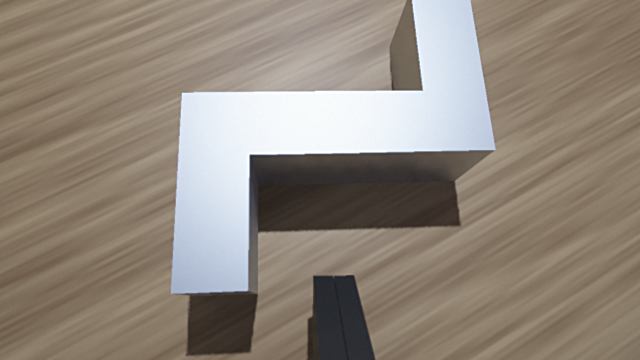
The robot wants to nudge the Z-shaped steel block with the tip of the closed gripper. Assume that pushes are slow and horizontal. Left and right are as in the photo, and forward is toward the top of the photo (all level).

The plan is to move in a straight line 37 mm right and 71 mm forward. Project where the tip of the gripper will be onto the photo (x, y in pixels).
(446, 67)

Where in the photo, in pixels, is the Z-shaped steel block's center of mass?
(334, 141)

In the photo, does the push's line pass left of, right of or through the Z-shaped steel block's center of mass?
Right of it

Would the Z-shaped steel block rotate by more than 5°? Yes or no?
Yes
